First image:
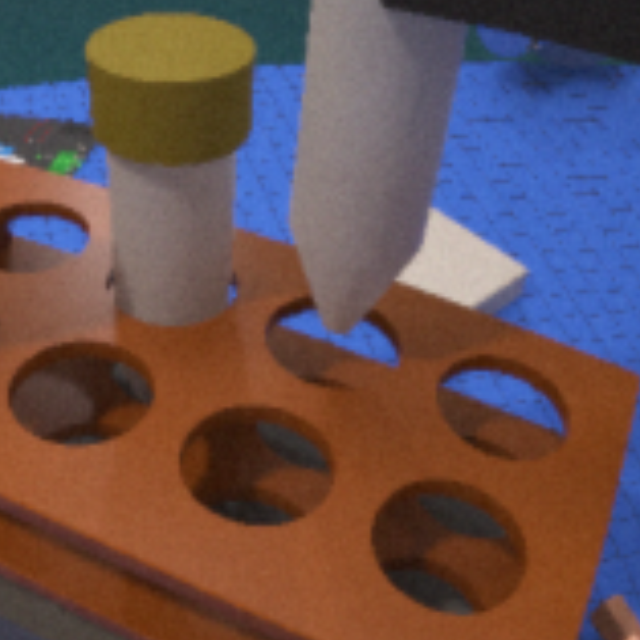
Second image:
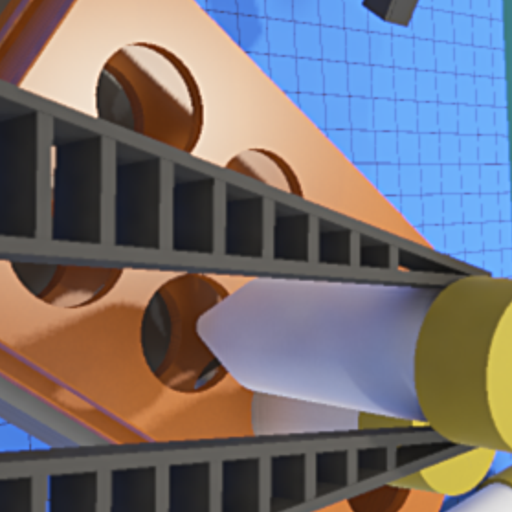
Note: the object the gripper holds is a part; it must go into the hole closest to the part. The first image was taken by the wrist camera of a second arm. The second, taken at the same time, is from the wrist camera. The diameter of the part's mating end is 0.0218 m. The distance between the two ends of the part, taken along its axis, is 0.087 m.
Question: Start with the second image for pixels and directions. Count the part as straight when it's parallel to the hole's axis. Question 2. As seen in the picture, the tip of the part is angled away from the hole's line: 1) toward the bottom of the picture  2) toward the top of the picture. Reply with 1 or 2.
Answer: 2
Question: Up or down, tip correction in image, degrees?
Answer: Down 3°
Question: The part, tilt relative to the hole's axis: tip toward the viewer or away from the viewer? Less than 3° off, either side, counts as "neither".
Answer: neither
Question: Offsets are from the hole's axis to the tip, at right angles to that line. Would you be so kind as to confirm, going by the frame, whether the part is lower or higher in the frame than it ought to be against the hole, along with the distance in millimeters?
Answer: Higher, 1.6 mm
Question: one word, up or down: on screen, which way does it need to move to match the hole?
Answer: down
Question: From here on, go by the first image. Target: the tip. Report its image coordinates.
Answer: [337, 324]
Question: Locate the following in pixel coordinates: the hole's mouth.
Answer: [333, 339]
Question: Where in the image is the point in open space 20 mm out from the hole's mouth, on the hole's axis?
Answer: [347, 248]
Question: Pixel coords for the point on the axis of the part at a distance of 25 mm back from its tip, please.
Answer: [361, 198]
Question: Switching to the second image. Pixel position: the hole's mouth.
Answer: [193, 333]
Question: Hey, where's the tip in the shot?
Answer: [208, 326]
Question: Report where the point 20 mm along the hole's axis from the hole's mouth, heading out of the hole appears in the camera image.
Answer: [255, 336]
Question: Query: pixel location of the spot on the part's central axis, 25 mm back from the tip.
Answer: [286, 336]
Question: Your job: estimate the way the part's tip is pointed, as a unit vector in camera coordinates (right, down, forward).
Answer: [-0.73, -0.08, 0.67]
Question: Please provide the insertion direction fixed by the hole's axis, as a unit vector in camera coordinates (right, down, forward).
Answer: [-0.76, -0.03, 0.64]
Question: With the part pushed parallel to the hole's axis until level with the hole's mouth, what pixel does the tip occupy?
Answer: [193, 325]
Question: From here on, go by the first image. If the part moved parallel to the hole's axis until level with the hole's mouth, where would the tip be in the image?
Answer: [334, 345]
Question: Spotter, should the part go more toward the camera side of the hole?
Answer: No
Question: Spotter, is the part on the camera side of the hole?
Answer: Yes
